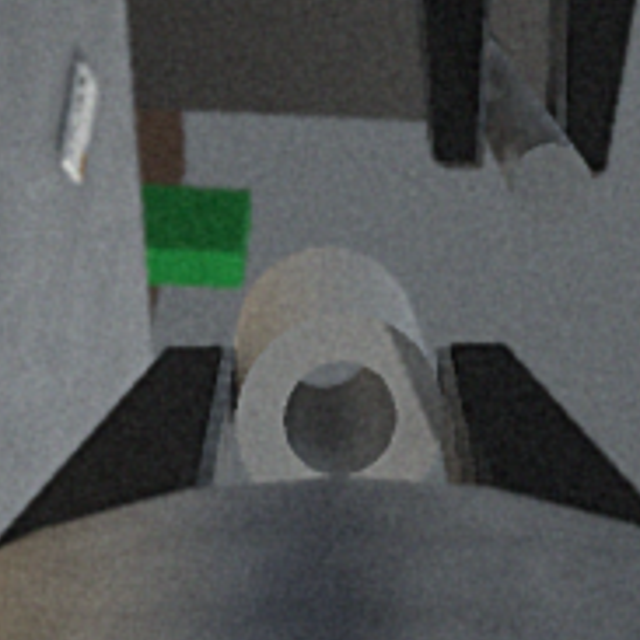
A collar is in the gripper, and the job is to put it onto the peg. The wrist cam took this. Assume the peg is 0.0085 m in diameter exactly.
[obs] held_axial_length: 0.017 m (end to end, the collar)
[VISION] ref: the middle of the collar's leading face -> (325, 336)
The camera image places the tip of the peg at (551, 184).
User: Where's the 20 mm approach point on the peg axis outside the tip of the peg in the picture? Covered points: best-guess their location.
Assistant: (594, 253)

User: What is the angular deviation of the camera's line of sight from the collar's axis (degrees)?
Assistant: 23

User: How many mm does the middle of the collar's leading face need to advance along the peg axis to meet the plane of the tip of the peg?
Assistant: 8.2 mm

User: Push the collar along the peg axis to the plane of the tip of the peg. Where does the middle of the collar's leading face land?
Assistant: (324, 302)

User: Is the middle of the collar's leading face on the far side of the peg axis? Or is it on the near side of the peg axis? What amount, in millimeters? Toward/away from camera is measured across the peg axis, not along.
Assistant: 5.5 mm to the far side

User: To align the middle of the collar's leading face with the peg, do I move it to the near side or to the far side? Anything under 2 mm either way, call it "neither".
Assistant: near side

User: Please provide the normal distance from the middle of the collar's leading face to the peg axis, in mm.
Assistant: 26.9

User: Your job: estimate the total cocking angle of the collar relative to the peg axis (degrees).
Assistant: 4
